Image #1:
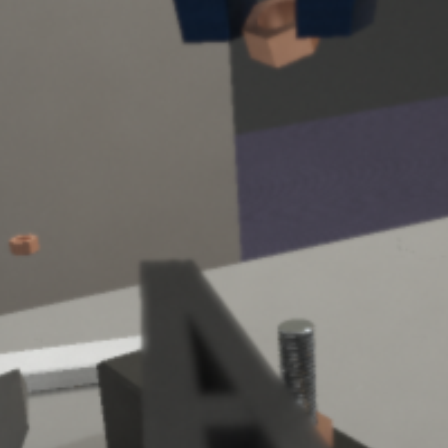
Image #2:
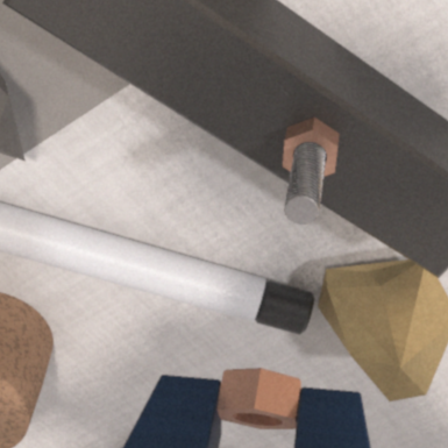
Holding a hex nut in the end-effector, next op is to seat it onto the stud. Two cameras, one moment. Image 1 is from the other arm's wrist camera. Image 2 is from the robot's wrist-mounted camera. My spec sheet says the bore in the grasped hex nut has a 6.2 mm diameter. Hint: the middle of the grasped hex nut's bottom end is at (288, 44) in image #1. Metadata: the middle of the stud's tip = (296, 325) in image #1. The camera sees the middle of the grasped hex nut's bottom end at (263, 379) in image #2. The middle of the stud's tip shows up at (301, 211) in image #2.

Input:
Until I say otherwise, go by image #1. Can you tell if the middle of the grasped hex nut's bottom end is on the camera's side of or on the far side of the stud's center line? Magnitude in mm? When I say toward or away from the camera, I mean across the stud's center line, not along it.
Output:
3.5 mm to the far side
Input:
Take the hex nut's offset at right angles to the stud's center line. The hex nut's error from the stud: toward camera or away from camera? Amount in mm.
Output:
Away from camera, 3.5 mm.
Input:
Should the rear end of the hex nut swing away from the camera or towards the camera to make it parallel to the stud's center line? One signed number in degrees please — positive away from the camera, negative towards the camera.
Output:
27
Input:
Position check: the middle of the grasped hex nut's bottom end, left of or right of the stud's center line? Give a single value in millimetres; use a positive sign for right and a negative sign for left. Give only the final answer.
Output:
0.2
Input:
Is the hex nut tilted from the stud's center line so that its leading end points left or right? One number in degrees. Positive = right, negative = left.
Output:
13
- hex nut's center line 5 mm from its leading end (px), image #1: (279, 14)
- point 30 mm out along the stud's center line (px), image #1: (289, 137)
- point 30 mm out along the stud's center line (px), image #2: (282, 331)
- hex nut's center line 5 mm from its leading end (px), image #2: (257, 418)
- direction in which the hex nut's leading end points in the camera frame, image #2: [0.11, -0.90, 0.42]
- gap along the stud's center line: 42.8 mm
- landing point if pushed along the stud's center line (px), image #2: (295, 193)
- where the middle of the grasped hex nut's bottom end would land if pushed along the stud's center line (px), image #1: (296, 317)
